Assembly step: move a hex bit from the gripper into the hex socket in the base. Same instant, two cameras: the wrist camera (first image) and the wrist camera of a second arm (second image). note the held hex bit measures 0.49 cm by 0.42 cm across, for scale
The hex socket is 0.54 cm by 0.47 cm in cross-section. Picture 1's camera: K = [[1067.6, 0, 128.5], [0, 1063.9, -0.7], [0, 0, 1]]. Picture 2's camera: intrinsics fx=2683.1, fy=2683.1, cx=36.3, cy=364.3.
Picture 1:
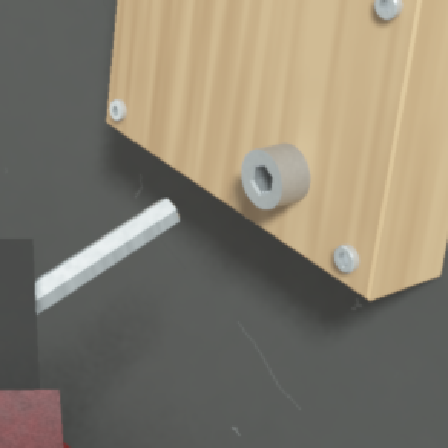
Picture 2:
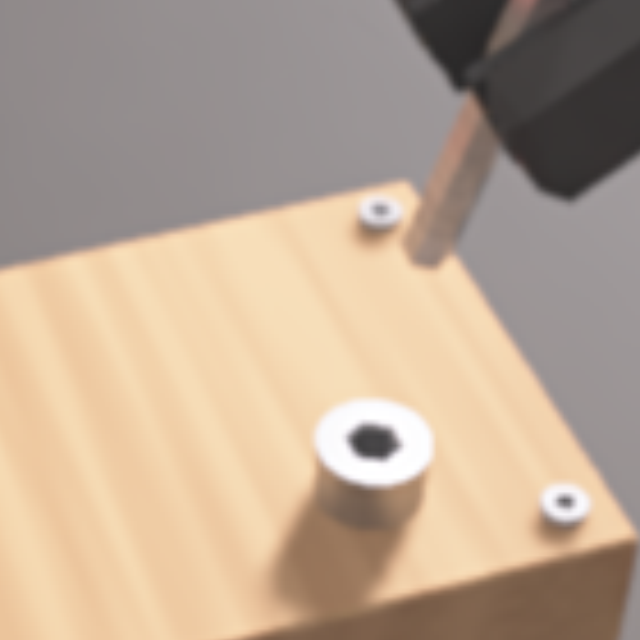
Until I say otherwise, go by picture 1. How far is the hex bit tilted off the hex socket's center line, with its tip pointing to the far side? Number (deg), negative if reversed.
-11
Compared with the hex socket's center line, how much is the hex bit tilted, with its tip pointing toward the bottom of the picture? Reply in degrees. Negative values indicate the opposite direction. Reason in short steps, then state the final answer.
Tip at (171, 209)
20 mm back along its center line: (71, 274)
If it were straight, that would be at (67, 235)
The difference has a component of 39.0 px toward the bottom of the picture
At about 6.61 px/mm, that's 39.0 / 6.61 = 5.9 mm
Its tail end leans asin(5.9 / 20) = 17° that way, so its tip points toward the top of the picture
=> -17
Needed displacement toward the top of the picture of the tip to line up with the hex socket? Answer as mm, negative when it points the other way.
1.3
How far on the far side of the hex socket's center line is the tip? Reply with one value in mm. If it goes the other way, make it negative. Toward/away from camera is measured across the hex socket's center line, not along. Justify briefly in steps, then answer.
Picture 1: tip at (171, 209), hex socket at (261, 179)
Picture 2: tip at (425, 250), hex socket at (374, 441)
Let g be the gap along the axis, d the offset away from picture 1's camera, and s the offset downward in picture 1
s ≈ 1.3 mm
In picture 1 it looks 15.4 mm out along the axis: 0.77 g + 0.64 d = 15.4
In picture 2 it looks 17.8 mm out along the axis: 0.71 g - 0.62 d - 0.35 s = 17.8
Solving: g = 22.8 mm, d = -3.4 mm
=> -3.4
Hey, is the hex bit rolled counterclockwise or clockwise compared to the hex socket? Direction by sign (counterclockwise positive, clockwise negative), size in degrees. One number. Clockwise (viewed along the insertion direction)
3
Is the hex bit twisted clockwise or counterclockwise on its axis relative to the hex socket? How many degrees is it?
counterclockwise, 3 degrees
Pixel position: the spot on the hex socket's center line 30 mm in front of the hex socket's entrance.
(122, 213)
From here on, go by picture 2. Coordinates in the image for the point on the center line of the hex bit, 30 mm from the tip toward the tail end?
(511, 68)
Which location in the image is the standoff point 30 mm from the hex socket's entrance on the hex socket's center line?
(398, 204)
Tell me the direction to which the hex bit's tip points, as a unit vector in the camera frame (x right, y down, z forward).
[-0.10, 0.45, 0.88]
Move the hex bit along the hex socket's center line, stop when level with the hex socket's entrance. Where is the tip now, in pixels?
(404, 427)
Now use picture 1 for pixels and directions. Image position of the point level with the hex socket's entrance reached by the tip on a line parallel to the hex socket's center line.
(275, 183)
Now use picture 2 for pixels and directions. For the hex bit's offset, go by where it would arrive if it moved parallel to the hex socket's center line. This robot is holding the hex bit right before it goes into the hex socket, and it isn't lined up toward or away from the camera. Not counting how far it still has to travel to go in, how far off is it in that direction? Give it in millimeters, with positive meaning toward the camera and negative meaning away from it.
-2.4 mm
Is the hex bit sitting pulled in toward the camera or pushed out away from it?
Pushed out away from the camera, 2.4 mm.
